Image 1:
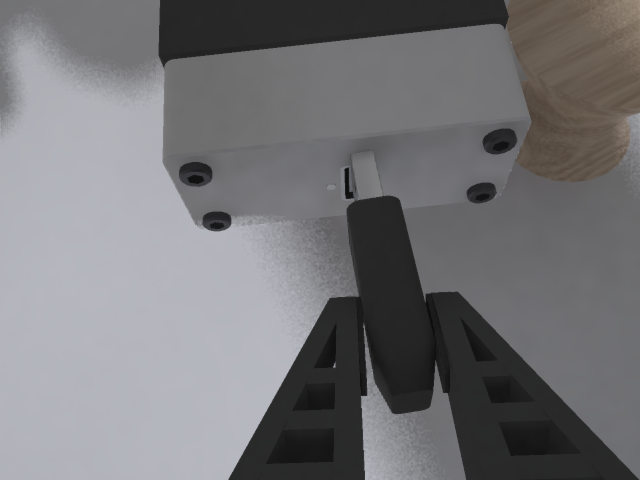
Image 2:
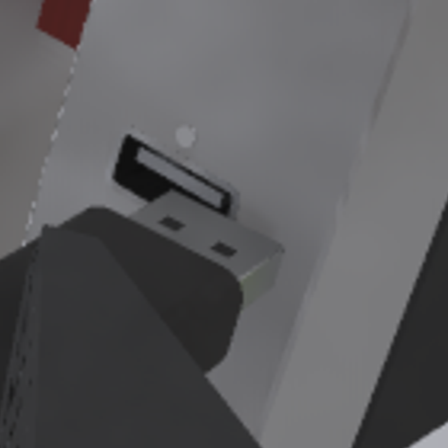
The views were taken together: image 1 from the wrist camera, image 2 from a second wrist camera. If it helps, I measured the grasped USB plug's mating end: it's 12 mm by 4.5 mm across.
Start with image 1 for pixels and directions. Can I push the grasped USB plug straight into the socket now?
No. Tilt the grasped USB plug's back end 3° left and 6° away from the camera, pivoting on its tip. Move the grasped USB plug 0.0014 m left and 0.0073 m away from the camera. Then guide it straight in.
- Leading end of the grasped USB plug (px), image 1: [362, 170]
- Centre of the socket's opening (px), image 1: [357, 182]
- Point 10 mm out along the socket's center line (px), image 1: [362, 225]
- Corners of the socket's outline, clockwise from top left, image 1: [344, 167], [369, 165], [369, 196], [345, 199]
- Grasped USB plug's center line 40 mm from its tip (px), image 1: [403, 365]
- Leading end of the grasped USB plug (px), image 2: [222, 238]
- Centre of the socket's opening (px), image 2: [171, 187]
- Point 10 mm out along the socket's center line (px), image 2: [106, 211]
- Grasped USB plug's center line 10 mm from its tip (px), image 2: [167, 275]
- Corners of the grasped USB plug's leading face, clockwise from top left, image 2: [171, 188], [287, 245], [274, 288], [159, 231]
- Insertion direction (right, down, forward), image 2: [0.62, -0.19, 0.76]
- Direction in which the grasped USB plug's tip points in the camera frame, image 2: [0.54, -0.27, 0.79]
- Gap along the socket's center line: 0.0018 m
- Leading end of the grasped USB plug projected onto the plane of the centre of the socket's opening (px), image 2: [233, 233]
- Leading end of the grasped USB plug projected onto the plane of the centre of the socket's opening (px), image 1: [361, 162]
